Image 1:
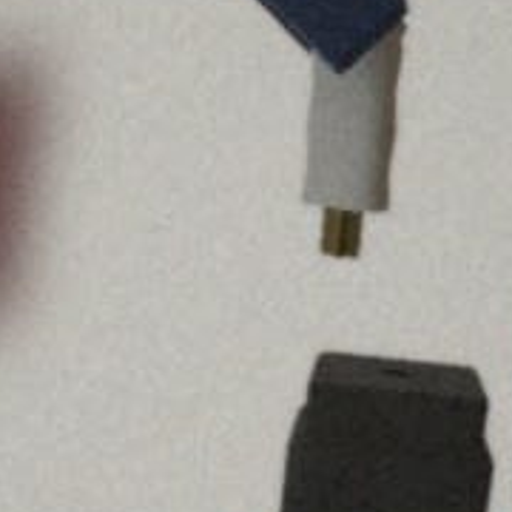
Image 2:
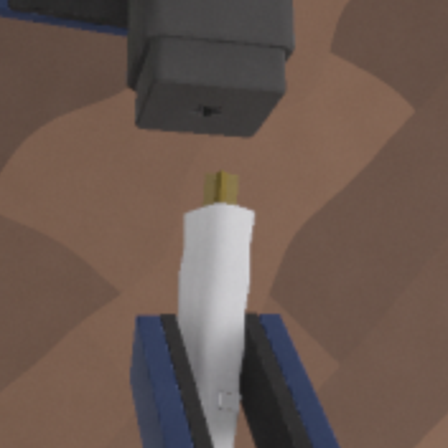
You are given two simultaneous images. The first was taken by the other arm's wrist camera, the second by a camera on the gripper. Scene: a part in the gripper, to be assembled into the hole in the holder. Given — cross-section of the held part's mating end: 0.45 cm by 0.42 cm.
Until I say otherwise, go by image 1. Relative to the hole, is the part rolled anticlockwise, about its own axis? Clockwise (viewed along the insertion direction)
No
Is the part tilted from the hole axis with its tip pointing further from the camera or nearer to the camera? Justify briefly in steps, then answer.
If it were straight, the part would be seen about 85° from end-on
It's seen about 81° from end-on
Its back end leans 85 - 81 = 4° nearer to the camera, so its tip points further from the camera
Answer: Further
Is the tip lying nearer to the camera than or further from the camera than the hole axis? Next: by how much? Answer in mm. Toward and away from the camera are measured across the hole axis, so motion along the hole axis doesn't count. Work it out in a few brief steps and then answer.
Image 1: tip at (340, 255), hole at (398, 373)
Image 2: tip at (221, 175), hole at (207, 111)
Let g be the gap along the axis, d the offset away from image 1's camera, and s the offset to the right in image 1
s ≈ -7.7 mm
In image 1 it looks 12.1 mm out along the axis: 0.98 g + 0.19 d + 0.01 s = 12.1
In image 2 it looks 2.0 mm across the axis (right is positive): 0.98 d - 0.21 s = 2.0
Solving: g = 12.3 mm, d = 0.4 mm
Answer: Further, 0.4 mm
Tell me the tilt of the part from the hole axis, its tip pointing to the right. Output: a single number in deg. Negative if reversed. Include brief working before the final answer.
Tip at (340, 255)
10 mm back along its center line: (348, 164)
If it were straight, that would be at (348, 164)
The difference has a component of 0.0 px to the left
At about 9.19 px/mm, that's 0.0 / 9.19 = 0.0 mm
Its back end leans asin(0.0 / 10) = 0° that way
Answer: 0
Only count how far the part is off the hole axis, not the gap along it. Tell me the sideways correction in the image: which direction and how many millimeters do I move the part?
Right, 7.7 mm
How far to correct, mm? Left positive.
-7.7 mm
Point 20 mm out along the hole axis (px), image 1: (417, 192)
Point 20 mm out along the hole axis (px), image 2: (205, 245)
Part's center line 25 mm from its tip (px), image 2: (206, 361)
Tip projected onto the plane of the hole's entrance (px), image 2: (221, 91)
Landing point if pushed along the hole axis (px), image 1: (329, 365)
